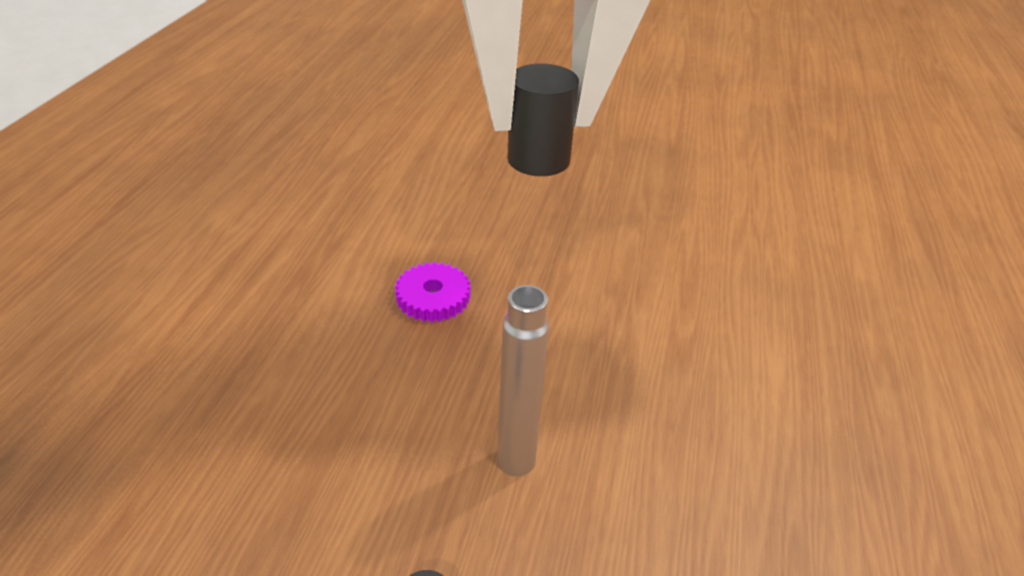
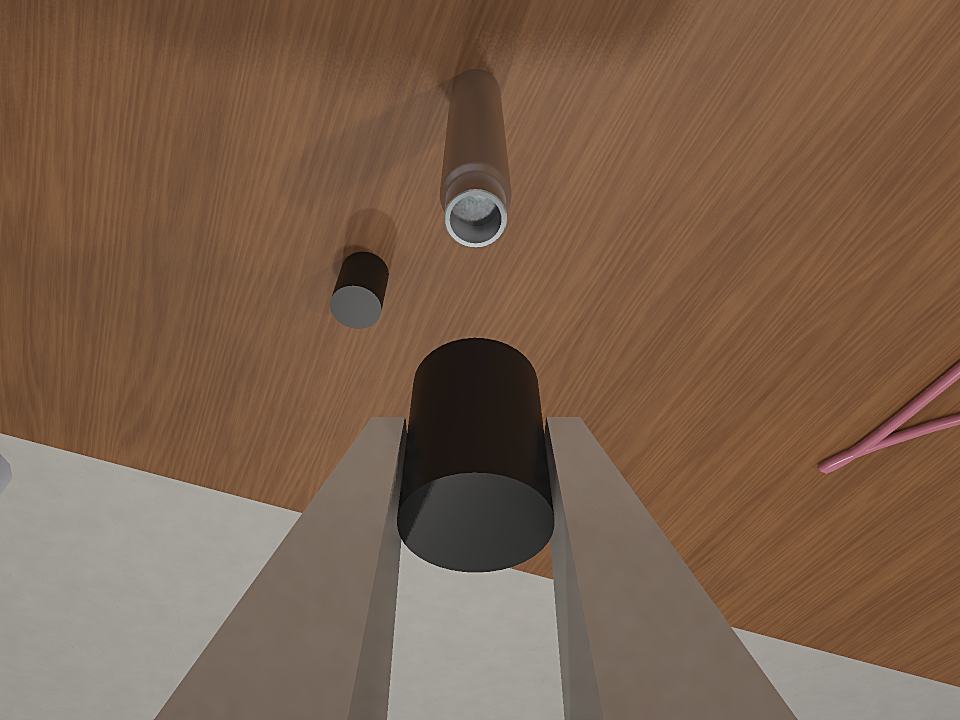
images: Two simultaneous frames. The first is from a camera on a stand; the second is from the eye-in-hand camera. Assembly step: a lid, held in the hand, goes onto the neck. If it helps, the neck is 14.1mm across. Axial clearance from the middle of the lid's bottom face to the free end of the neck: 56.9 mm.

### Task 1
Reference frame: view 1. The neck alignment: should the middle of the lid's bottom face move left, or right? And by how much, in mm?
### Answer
0.2 mm left
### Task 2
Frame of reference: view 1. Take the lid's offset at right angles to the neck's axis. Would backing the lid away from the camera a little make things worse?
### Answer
No
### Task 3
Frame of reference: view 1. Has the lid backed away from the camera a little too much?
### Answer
No
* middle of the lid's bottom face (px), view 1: [538, 159]
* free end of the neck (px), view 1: [528, 297]
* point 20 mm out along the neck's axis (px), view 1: [531, 253]
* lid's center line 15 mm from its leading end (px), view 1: [542, 115]
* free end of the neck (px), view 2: [475, 219]
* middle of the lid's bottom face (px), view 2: [475, 387]
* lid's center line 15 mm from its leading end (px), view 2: [475, 458]
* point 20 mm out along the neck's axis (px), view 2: [475, 264]
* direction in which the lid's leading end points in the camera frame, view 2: [0.00, -0.62, 0.79]
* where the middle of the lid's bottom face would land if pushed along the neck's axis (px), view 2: [475, 223]
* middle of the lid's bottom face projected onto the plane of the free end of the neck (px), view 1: [528, 299]
